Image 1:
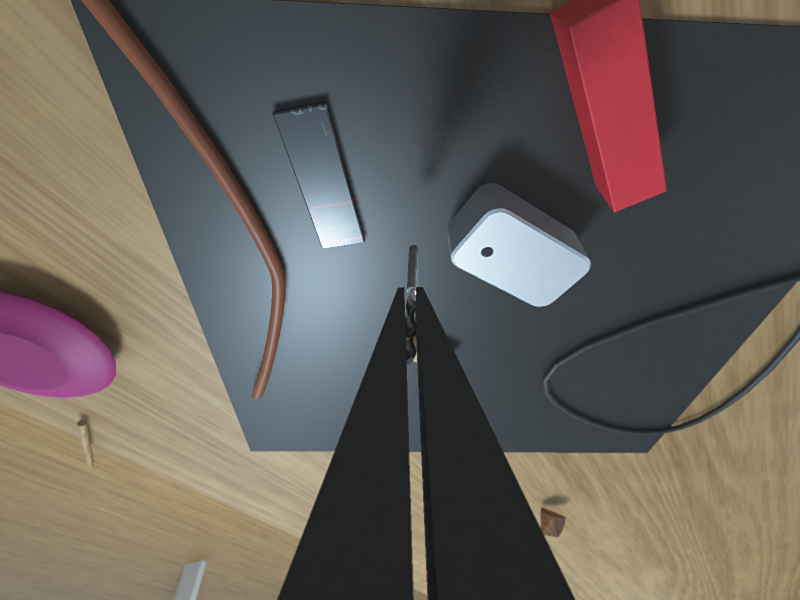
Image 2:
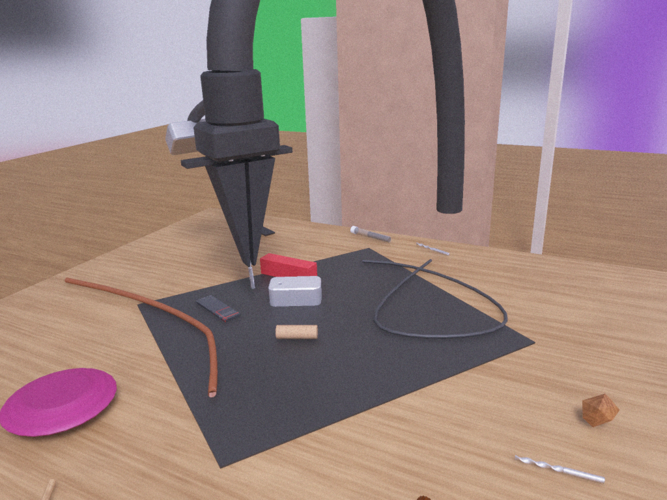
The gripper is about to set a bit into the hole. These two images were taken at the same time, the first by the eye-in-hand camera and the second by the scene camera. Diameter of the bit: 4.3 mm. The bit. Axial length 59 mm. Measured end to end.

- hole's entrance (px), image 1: (487, 252)
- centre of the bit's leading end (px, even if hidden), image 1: (414, 248)
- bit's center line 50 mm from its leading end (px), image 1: (410, 339)
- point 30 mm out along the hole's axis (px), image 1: (499, 300)
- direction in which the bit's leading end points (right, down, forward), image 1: [0.04, -0.69, 0.72]
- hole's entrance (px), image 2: (279, 283)
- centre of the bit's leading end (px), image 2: (253, 288)
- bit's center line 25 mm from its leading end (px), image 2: (250, 268)
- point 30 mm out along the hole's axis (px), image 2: (277, 260)
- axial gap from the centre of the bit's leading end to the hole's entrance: 1.8 mm
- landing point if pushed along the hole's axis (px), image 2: (253, 289)
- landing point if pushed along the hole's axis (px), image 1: (413, 245)
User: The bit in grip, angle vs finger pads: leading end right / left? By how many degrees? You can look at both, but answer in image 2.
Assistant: right, 3°
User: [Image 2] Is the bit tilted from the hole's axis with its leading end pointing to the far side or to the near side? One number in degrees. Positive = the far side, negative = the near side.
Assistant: 2
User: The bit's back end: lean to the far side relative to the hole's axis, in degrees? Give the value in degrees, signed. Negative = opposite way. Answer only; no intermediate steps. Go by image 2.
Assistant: -2
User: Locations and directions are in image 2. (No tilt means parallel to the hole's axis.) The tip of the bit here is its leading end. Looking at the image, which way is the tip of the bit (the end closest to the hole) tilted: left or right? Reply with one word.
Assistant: right
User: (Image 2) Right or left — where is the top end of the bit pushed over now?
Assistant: It is pushed over to the left.
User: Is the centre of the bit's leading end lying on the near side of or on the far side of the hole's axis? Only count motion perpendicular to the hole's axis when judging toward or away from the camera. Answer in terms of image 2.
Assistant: near side
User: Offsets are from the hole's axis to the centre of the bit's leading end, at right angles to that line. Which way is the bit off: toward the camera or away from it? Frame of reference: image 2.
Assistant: Toward the camera, 9.0 mm.
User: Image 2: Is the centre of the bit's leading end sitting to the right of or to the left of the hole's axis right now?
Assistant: left
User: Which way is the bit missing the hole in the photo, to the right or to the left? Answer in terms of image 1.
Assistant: It's missing it to the left.
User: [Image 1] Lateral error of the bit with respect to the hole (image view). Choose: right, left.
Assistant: Left
